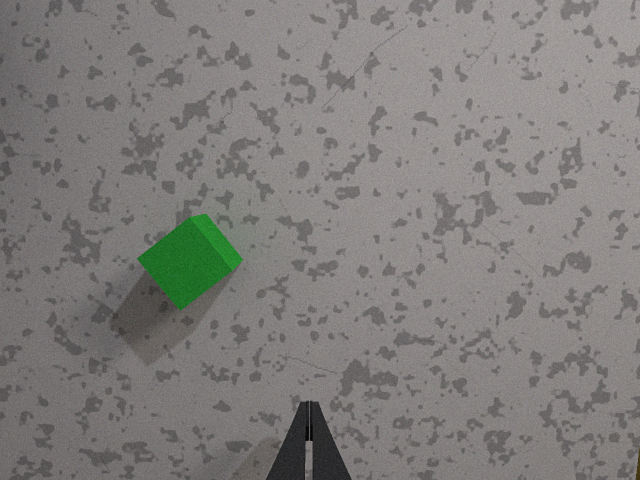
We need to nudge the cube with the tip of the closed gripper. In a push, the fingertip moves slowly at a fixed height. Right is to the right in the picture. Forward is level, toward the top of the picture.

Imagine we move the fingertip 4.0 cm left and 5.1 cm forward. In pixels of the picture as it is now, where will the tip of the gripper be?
(202, 280)

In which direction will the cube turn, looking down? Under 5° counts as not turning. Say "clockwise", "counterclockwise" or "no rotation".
no rotation

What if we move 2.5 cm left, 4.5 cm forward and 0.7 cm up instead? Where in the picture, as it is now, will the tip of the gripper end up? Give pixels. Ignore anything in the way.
(239, 302)
